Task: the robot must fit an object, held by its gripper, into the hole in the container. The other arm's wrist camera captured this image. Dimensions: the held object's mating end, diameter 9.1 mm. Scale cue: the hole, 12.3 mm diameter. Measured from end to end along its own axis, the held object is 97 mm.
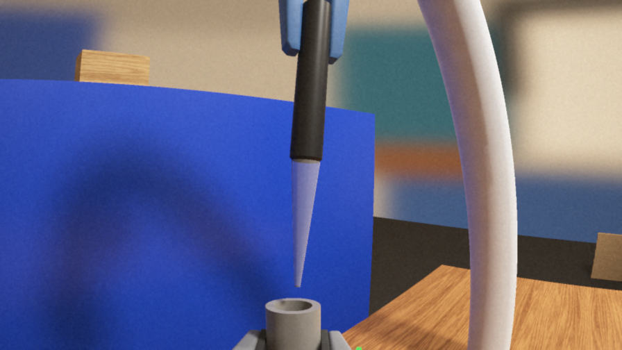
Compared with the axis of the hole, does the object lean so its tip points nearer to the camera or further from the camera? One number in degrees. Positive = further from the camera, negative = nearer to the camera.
-1
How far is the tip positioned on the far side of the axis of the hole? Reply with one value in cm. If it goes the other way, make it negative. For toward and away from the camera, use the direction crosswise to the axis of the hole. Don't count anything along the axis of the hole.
0.08
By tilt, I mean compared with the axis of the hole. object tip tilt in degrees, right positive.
-4
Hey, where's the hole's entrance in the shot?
(292, 305)
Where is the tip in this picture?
(297, 286)
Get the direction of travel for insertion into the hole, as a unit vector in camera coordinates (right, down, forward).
[0.01, 1.00, -0.07]
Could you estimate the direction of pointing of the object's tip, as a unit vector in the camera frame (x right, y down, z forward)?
[-0.07, 0.99, -0.10]
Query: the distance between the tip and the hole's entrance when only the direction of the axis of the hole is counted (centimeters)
0.61 cm
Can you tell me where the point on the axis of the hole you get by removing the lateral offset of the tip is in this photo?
(292, 287)
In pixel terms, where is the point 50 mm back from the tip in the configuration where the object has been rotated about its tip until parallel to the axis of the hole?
(296, 128)
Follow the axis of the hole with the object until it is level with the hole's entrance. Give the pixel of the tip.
(297, 304)
